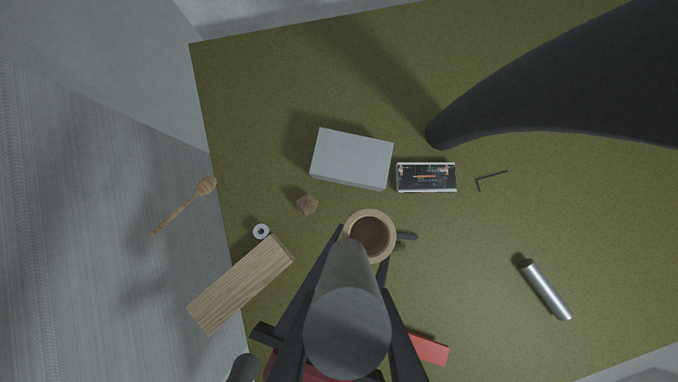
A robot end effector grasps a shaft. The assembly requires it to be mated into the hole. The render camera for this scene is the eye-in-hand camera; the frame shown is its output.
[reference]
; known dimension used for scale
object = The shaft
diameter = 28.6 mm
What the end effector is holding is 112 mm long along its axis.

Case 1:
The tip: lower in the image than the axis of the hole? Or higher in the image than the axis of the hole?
Lower
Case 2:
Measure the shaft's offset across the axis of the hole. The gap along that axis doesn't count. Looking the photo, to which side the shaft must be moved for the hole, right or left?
Right
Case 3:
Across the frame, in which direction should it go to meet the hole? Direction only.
right
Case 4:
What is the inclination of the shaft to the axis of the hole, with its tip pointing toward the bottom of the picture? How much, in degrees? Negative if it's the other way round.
-1
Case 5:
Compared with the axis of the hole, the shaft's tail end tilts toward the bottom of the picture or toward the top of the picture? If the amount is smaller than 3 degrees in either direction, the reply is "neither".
neither
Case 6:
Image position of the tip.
[347, 257]
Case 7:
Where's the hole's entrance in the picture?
[369, 235]
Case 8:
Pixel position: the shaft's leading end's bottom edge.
[347, 277]
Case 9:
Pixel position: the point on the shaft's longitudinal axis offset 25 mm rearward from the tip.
[347, 265]
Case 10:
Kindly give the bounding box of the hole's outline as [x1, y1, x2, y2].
[349, 216, 388, 255]
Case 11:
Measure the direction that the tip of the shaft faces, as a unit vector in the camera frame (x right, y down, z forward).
[-0.05, 0.09, 0.99]
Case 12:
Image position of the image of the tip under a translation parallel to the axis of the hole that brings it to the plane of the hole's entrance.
[347, 256]
